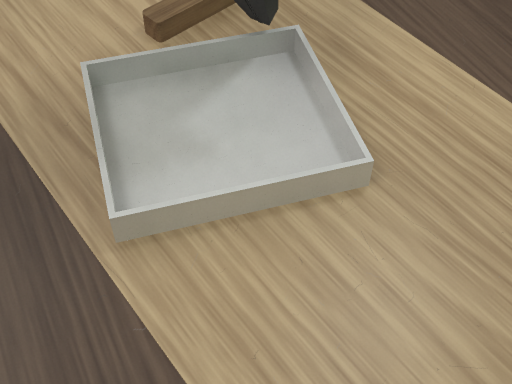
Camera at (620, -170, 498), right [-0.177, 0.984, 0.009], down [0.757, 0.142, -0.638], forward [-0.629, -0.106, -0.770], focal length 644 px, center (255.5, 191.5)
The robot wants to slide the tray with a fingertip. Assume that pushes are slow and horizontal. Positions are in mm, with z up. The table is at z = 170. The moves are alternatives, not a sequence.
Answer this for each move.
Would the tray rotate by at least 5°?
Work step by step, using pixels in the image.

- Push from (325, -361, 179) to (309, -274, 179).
Center of mass: (218, 127)
Path: (58, 124) to (185, 126)
Looking along the push, its line passes 2 mm right of the center of mass.
That leaves almost no lever to turn it.
Answer: No

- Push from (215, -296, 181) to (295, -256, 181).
Center of mass: (218, 127)
Path: (187, 37) to (214, 112)
The line of the push goes through the center of mass.
That leaves almost no lever to turn it.
Answer: No

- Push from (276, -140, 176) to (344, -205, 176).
Center of mass: (218, 127)
Path: (378, 121) to (274, 178)
Looking along the push, its line passes 61 mm left of the center of mass.
Pushing on the left turns it clockwise.
Answer: Yes

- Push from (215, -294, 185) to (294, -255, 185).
Center of mass: (218, 127)
Path: (188, 34) to (216, 108)
Looking along the push, its line passes 1 mm left of the center of mass.
That leaves almost no lever to turn it.
Answer: No

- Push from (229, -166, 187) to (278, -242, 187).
Center of mass: (218, 127)
Path: (350, 63) to (237, 93)
Looking along the push, its line passes 17 mm right of the center of mass.
Pushing on the right turns it counterclockwise.
Answer: Yes
